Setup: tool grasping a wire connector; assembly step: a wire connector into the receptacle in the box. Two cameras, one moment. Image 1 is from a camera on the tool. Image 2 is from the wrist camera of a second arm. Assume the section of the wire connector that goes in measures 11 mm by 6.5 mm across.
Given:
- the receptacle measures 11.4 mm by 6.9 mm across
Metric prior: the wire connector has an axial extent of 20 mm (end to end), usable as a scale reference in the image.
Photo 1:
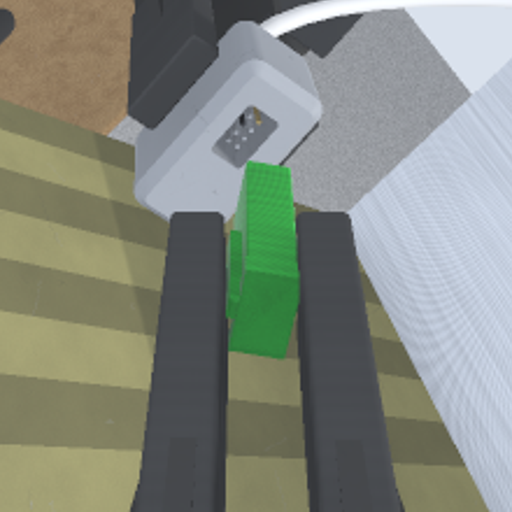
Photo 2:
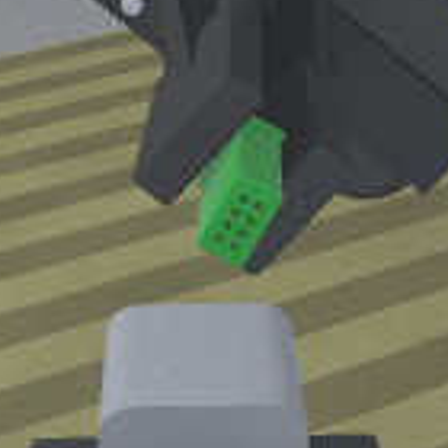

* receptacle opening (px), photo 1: (244, 137)
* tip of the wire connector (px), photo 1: (262, 194)
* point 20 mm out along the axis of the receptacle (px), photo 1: (259, 220)
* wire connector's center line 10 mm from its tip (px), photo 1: (263, 249)
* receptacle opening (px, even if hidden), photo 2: (206, 396)
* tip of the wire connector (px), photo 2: (239, 222)
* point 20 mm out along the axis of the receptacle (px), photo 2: (201, 279)
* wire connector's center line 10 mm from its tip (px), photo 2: (239, 187)
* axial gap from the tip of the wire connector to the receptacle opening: 0.0233 m
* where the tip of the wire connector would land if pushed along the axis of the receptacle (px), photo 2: (252, 350)
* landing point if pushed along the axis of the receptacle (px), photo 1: (244, 100)
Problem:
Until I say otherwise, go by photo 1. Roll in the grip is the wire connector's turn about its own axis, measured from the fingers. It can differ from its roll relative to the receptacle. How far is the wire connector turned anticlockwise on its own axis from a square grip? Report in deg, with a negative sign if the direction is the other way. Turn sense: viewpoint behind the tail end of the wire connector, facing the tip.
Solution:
-11.6
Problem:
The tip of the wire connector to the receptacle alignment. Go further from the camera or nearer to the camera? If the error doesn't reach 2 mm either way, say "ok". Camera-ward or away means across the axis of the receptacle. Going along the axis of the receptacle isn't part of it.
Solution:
further
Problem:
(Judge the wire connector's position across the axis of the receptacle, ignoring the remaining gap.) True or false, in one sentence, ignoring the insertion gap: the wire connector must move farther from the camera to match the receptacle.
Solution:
True, it must move farther from the camera.
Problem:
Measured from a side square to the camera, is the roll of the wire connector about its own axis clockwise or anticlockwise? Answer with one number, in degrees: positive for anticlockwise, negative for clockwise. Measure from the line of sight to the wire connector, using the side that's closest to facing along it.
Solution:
-11.8
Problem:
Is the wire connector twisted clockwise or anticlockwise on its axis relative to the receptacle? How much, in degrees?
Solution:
29.7° anticlockwise
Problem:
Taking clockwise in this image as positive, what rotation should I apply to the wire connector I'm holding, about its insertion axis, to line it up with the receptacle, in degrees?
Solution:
+29.7°
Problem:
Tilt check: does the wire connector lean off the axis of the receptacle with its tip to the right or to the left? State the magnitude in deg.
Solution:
6.8° right
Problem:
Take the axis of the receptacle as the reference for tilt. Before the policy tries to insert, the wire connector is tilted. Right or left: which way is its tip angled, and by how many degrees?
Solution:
Right, 6.8 degrees
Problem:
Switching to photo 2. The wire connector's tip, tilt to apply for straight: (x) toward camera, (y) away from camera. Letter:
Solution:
y
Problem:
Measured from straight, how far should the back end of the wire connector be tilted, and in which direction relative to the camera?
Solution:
5.9°, toward the camera
